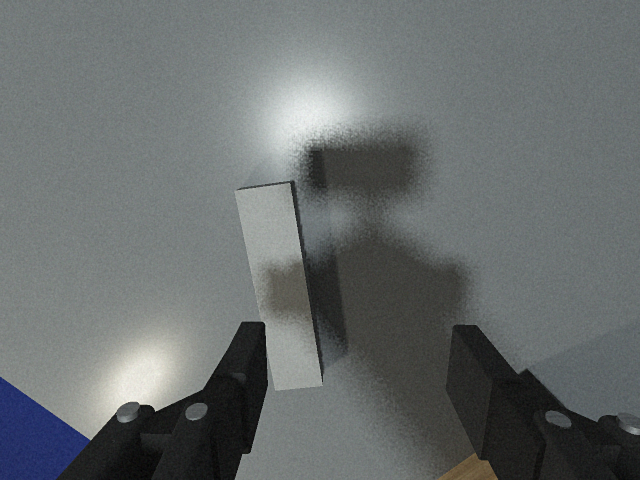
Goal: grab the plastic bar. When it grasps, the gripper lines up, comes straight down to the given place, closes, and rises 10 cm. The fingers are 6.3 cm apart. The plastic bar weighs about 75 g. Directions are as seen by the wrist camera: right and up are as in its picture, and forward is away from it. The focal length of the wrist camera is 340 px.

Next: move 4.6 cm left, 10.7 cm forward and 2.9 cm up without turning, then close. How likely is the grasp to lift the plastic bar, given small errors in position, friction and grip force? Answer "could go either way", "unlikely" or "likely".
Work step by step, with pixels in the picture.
Open fingertips: [223, 257] and [318, 258]
Their height above the table: 0.6 cm
Way in: clear.
The fingers overlap it by 1.1 cm from their tips.
Width at the pads: 3.7 cm
Once gripped, the pads press on it head-on.
Weight: about 75 g
Center of mass: [283, 290], 2.2 cm horizontally from the middle of where it's gripped
The pads can hold that.
Answer: likely

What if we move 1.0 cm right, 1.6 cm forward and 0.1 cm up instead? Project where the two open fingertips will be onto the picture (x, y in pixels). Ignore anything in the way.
[298, 339] and [458, 342]

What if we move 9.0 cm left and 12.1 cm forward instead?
[166, 297] and [255, 298]

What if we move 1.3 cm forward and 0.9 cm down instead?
[272, 366] and [436, 369]
